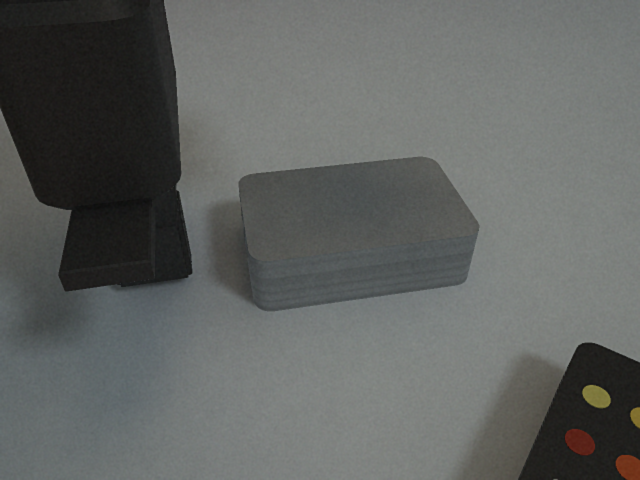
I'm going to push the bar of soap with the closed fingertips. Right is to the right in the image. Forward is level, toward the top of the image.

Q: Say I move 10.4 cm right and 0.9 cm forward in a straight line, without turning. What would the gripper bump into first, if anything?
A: The bar of soap
